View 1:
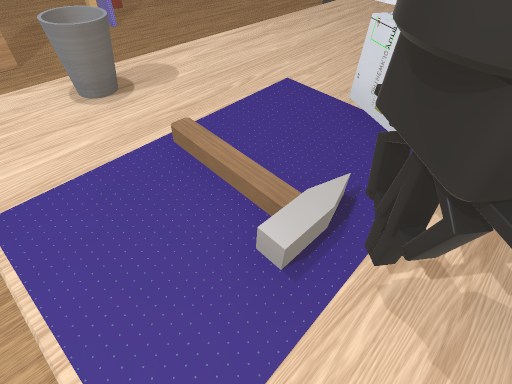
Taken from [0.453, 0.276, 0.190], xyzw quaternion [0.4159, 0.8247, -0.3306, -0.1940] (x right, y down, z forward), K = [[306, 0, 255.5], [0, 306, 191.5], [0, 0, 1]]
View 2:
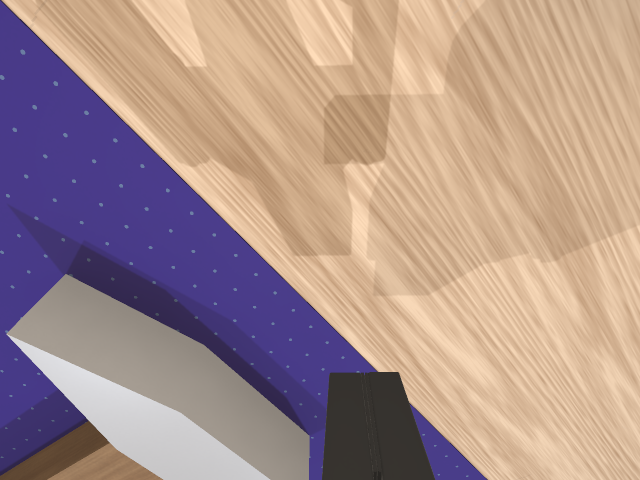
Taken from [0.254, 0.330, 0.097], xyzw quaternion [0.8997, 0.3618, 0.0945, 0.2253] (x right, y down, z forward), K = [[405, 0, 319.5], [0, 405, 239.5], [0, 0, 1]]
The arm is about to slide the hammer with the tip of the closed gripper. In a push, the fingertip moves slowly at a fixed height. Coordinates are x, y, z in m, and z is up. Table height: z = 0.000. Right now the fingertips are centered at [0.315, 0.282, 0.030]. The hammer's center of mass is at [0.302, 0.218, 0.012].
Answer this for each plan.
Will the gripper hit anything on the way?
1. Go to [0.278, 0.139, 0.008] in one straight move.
Yes.
